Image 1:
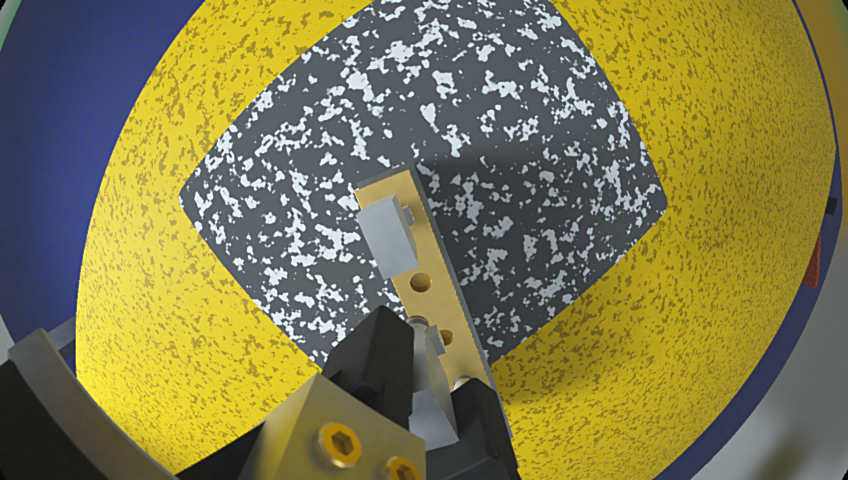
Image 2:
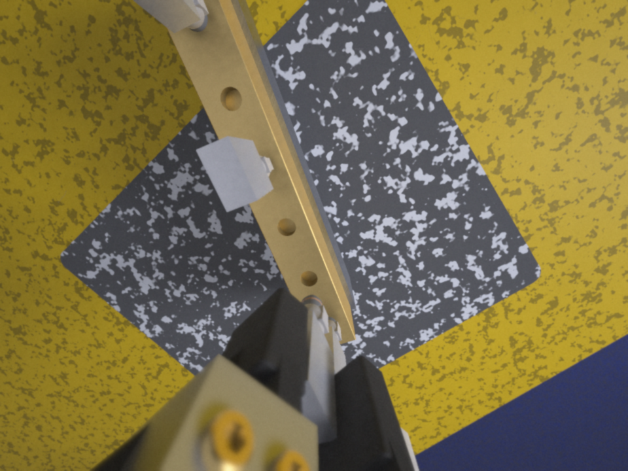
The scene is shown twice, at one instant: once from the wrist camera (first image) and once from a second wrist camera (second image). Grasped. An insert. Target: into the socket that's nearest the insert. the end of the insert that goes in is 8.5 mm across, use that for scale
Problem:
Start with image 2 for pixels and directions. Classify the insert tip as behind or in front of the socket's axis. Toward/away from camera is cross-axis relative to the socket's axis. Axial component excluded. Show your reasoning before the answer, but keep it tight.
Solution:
Image 2: tip at x=311, y=301, socket at x=308, y=278
Image 1: tip at x=416, y=323, socket at x=420, y=282
Let g be the gap along the axis, d the offset away from image 2's camera, and s the offset to the right in image 2
s ≈ 2.3 mm
In image 2 it looks 8.7 mm out along the axis: 0.48 g + 0.88 d - 0.02 s = 8.7
In image 1 it looks 13.4 mm out along the axis: 0.37 g - 0.91 d - 0.19 s = 13.4
Solving: g = 26.4 mm, d = -4.5 mm
Final answer: in front
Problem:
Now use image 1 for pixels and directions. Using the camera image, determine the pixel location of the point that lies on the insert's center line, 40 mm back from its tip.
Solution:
x=422, y=407
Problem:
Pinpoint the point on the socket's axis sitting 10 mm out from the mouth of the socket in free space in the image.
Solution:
x=422, y=292
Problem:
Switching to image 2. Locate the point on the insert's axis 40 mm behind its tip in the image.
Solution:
x=304, y=394
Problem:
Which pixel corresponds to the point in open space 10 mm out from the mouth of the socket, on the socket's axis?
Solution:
x=307, y=289
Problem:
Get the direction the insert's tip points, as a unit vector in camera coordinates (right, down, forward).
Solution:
[0.03, -0.31, 0.95]
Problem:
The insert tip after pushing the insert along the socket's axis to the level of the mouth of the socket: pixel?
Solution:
x=314, y=271
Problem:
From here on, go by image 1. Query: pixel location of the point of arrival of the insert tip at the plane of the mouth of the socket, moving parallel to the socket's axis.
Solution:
x=414, y=292
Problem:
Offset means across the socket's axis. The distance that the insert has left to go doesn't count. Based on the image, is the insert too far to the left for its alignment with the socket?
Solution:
Yes
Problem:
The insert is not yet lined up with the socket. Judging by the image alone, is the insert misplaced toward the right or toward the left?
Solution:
Toward the left
